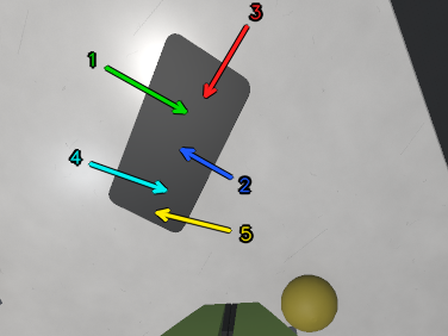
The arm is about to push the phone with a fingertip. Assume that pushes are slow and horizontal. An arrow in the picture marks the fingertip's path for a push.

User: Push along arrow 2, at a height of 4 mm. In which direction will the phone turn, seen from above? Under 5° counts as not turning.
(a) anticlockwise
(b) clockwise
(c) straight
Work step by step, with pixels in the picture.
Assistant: The push goes from (230, 177) to (182, 150).
In the picture, it goes mostly left.
The center of mass is at (176, 144).
The push's line passes through the center of mass.
Pushing left, through the center of mass, slides it with almost no turn.
Answer: c
